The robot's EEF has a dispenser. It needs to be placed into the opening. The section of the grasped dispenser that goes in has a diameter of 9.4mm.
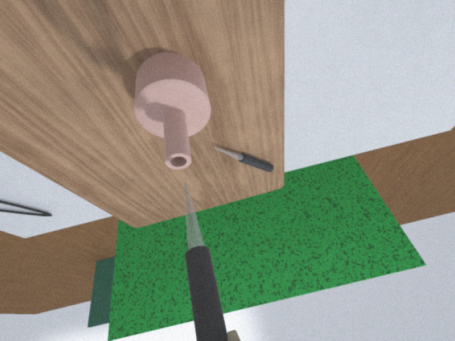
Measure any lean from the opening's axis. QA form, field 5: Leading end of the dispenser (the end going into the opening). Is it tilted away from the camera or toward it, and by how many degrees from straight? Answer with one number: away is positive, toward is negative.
4.9°
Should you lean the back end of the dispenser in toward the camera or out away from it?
away
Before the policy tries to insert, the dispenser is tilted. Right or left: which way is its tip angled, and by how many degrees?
Left, 3.2 degrees
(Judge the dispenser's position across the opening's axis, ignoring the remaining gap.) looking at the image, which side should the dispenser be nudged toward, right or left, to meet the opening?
left
